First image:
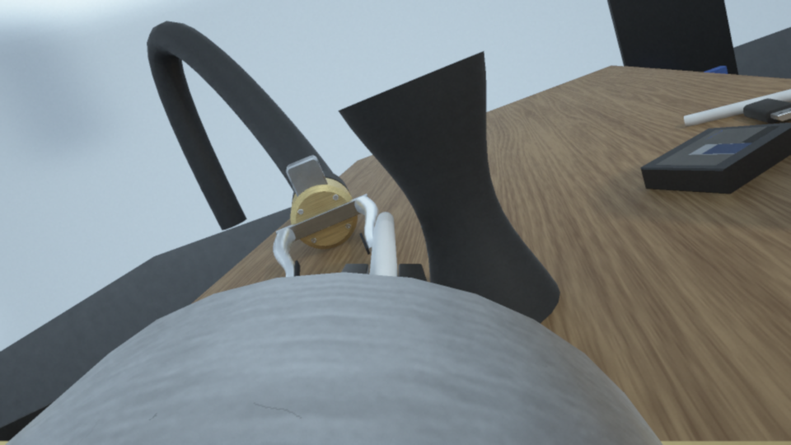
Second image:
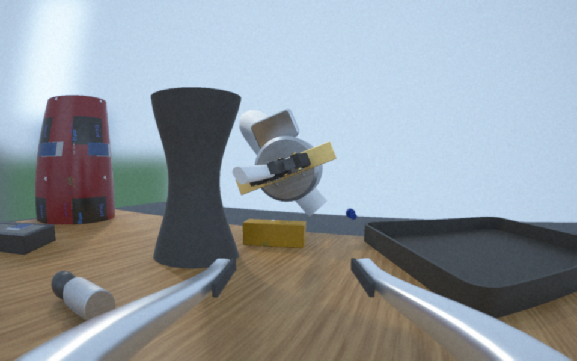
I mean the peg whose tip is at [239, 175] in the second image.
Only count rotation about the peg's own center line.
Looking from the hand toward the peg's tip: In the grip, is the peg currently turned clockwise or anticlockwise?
clockwise
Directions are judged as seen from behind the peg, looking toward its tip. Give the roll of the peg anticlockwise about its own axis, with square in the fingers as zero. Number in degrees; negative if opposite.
-18
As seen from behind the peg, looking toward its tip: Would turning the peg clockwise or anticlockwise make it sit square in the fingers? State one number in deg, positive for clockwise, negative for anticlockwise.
-18
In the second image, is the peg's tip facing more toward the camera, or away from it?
toward
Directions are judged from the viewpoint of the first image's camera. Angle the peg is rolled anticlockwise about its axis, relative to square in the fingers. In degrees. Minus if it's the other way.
-18
